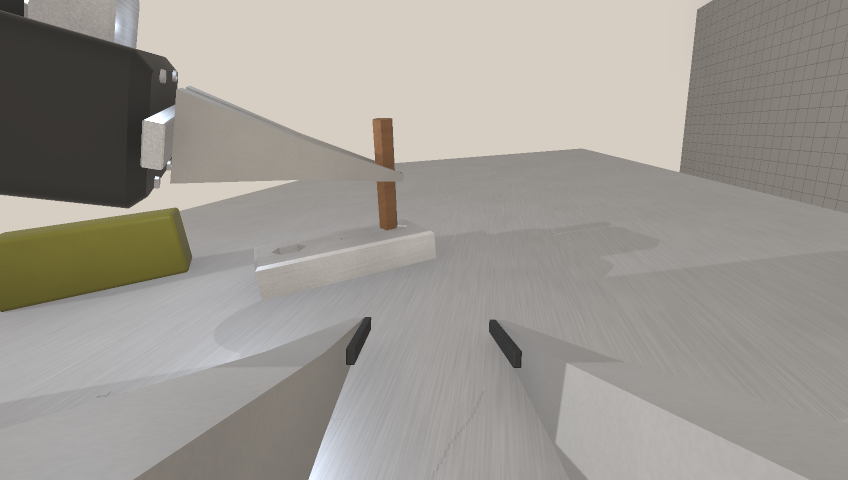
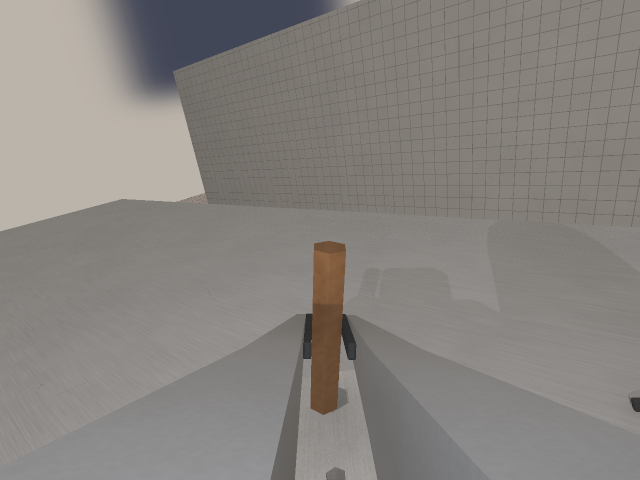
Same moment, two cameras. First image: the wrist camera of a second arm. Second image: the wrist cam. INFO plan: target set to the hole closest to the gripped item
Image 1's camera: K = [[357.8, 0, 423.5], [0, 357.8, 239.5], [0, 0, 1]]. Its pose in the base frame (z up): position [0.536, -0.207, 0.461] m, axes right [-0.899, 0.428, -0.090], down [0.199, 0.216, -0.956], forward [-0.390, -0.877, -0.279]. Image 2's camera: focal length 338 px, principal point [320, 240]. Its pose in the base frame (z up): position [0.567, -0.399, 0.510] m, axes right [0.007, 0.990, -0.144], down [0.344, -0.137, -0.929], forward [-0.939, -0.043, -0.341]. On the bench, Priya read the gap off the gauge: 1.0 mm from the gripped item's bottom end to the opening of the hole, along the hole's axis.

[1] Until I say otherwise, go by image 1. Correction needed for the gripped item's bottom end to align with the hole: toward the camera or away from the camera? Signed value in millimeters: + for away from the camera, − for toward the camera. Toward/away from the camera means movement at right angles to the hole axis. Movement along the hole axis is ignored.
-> -1.9

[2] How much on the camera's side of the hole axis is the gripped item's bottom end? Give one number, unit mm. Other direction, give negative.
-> -1.9

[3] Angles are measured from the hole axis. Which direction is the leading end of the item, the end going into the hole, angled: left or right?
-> left

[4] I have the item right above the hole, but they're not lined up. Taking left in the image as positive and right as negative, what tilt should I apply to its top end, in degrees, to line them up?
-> 3°

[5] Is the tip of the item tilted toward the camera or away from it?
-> away

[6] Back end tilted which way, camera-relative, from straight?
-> Toward the camera.

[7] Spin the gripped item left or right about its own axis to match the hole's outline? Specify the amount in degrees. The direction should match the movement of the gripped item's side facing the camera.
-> 0 degrees
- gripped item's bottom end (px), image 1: [388, 226]
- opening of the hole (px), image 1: [395, 227]
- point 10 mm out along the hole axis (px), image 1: [393, 212]
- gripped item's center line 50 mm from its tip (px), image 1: [383, 144]
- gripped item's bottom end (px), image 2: [323, 402]
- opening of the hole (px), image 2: [331, 396]
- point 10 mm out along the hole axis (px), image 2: [328, 376]
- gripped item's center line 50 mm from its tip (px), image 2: [328, 284]
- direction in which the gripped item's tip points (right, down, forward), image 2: [-0.03, 0.94, 0.34]
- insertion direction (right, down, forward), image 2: [0.14, 0.93, 0.34]
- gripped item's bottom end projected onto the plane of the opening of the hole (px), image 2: [323, 404]
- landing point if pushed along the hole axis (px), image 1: [388, 228]
